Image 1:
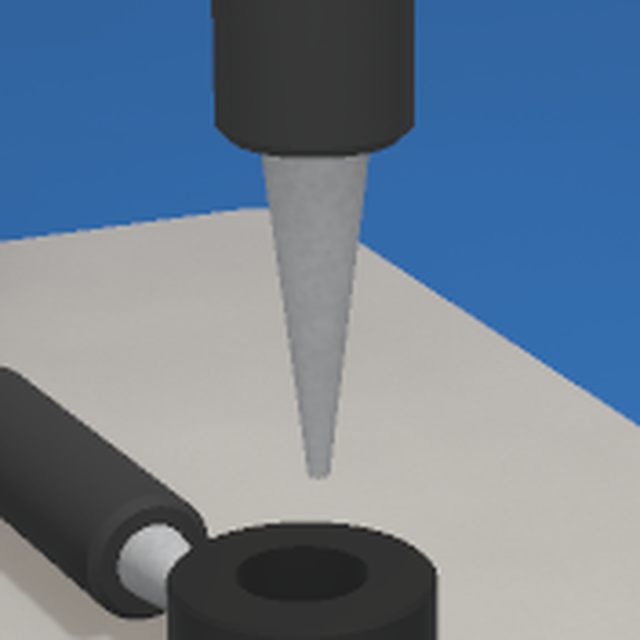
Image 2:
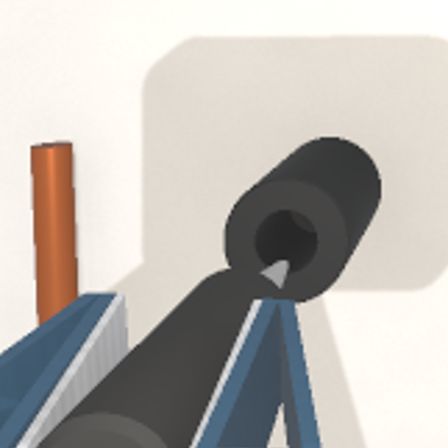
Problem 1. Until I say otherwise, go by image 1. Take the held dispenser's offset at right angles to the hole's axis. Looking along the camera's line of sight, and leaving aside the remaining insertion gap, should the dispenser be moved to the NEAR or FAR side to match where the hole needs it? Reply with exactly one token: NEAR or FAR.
FAR

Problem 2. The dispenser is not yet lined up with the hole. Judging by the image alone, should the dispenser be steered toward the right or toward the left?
Toward the left

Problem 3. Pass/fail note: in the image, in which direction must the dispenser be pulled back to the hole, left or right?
Left

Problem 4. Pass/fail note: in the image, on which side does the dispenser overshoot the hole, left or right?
Right
